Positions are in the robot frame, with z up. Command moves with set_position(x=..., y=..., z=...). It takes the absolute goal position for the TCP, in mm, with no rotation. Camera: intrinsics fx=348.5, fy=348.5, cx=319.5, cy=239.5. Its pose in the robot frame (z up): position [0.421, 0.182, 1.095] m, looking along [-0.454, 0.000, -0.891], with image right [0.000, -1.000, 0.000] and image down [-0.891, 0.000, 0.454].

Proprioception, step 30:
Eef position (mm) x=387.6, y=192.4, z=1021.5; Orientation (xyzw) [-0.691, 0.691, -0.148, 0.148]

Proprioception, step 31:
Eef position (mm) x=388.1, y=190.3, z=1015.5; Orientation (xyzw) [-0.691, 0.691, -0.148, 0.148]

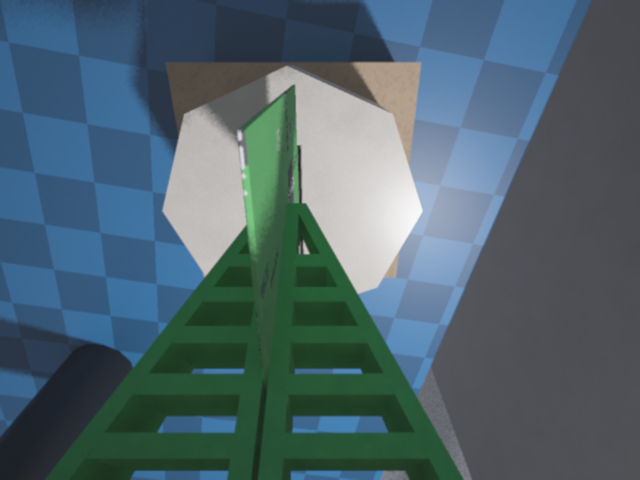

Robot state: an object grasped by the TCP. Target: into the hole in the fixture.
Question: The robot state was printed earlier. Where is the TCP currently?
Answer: x=388.1, y=190.3, z=1015.5
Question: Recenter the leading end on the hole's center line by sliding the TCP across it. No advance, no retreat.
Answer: set_position(x=362.3, y=191.0, z=1015.5)
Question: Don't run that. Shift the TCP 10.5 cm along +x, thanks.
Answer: set_position(x=493.1, y=190.3, z=1015.5)
